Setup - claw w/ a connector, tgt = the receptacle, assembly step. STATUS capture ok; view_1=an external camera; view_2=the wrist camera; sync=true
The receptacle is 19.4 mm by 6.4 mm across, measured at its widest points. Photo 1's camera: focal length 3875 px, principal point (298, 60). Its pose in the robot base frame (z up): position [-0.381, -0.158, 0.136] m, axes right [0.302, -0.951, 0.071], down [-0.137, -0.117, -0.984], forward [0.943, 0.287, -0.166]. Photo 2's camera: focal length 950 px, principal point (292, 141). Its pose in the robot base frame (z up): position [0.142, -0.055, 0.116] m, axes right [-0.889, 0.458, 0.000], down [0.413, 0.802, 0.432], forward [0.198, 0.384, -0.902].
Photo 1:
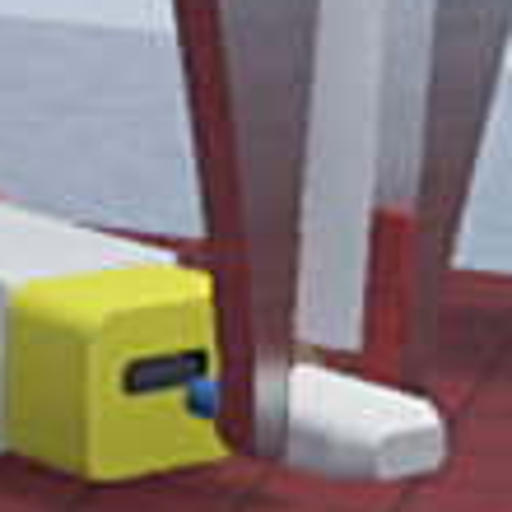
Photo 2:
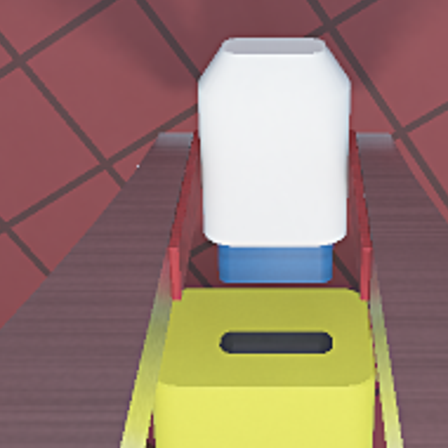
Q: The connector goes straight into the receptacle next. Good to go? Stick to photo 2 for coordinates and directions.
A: Yes. It's lined up and straight, so slide it straight in.
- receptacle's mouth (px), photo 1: (166, 371)
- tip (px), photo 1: (226, 391)
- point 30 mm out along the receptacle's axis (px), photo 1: (298, 415)
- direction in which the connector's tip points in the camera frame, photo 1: [-0.71, -0.17, 0.69]
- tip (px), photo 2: (275, 274)
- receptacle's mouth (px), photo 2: (276, 342)
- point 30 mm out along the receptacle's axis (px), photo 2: (274, 188)
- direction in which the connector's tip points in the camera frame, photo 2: [0.00, 0.90, 0.43]
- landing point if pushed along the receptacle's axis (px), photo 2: (276, 342)
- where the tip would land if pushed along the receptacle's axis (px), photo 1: (166, 371)
